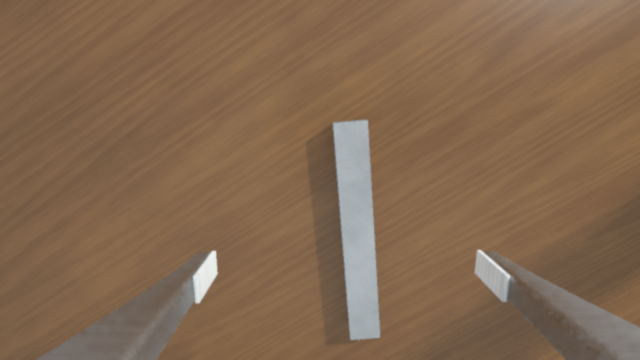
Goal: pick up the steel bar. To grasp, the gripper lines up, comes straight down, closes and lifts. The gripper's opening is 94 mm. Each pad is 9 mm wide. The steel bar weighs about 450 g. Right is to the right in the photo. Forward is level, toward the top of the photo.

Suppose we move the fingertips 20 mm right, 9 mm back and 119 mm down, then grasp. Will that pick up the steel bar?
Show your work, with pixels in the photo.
Open fingertips: (295, 198) and (424, 198)
Their height above the table: 4 mm
Way in: clear.
The fingers overlap it by 11 mm from their tips.
Width at the pads: 22 mm
Once gripped, the pads press on it head-on.
Weight: about 450 g
Center of mass: (357, 234), 26 mm horizontally from the middle of where it's gripped
The pads can hold that.
Answer: Yes

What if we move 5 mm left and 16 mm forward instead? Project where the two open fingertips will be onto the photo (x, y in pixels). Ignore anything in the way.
(198, 219) and (466, 218)

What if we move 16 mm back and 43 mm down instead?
(245, 251) and (431, 251)

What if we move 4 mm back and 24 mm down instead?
(233, 246) and (447, 246)

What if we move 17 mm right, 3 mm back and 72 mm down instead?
(284, 209) and (445, 208)
